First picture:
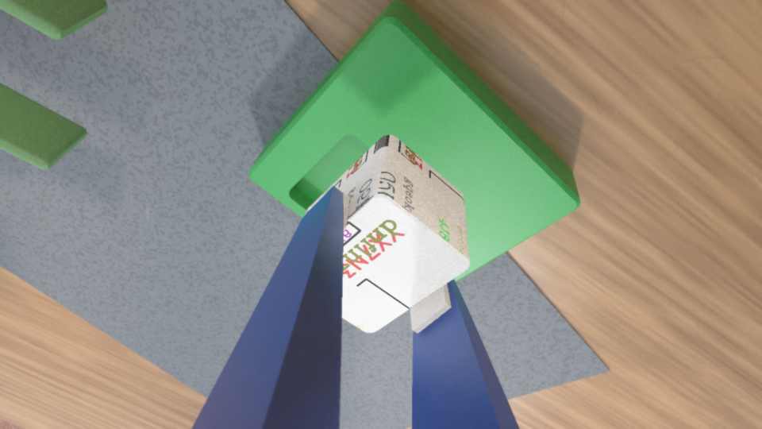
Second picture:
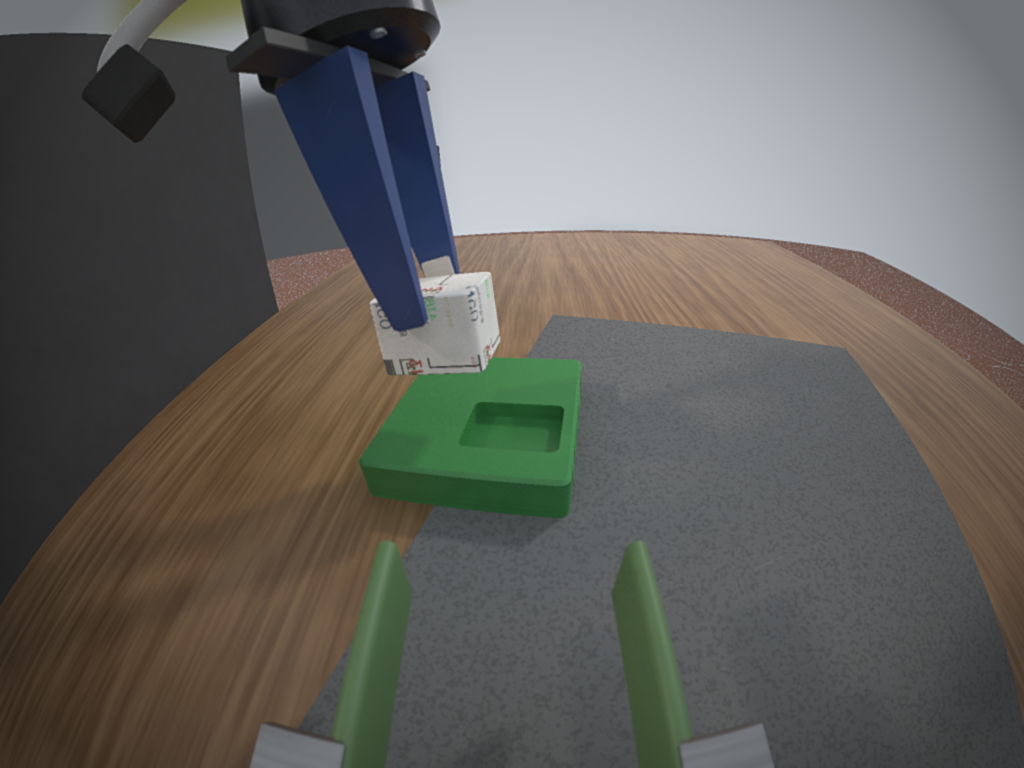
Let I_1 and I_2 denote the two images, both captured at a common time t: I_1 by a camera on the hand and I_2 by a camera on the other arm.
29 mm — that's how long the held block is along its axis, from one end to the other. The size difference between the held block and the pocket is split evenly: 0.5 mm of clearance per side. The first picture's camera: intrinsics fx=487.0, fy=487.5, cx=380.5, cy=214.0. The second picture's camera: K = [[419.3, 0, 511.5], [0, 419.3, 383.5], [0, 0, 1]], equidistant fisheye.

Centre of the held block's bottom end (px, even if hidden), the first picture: (383, 205)
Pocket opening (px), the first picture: (348, 191)
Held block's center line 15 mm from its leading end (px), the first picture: (378, 237)
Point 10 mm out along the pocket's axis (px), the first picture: (343, 207)
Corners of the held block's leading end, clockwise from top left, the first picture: (305, 212), (388, 132), (465, 197), (378, 264)
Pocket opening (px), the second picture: (513, 424)
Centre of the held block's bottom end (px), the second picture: (445, 356)
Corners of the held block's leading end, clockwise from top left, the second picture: (415, 344), (500, 339), (482, 372), (386, 375)
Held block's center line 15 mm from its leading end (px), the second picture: (438, 321)
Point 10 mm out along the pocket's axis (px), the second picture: (512, 404)
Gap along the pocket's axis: 30.5 mm
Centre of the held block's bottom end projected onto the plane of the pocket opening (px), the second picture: (454, 419)
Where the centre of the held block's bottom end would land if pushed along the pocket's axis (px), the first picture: (396, 152)

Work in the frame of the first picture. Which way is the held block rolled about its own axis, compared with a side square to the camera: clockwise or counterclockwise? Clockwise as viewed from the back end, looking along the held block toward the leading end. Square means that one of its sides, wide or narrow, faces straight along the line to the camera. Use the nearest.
Clockwise

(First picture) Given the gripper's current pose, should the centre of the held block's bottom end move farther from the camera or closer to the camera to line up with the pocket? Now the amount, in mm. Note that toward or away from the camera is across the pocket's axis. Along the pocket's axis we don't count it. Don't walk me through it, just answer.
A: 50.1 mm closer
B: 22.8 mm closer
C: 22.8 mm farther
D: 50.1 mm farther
C

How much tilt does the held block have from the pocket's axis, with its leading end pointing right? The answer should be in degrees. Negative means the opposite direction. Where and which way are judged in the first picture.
-4

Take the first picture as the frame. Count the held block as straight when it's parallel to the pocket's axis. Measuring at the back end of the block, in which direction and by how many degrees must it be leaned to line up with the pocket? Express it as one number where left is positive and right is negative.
+4°

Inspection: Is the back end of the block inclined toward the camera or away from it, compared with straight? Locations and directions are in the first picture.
The back end is inclined 3° toward the camera.

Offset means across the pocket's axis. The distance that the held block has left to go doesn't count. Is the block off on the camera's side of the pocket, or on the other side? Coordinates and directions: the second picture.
the other side

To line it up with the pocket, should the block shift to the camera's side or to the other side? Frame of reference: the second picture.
the camera's side
